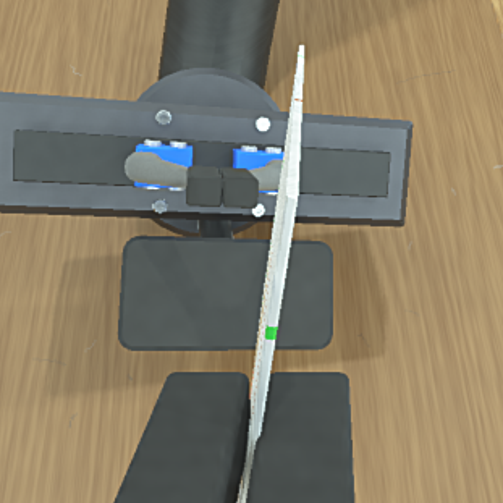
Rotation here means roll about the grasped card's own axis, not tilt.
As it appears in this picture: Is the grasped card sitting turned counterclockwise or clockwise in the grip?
clockwise
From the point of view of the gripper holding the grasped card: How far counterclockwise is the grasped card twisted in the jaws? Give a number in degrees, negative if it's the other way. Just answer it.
-9
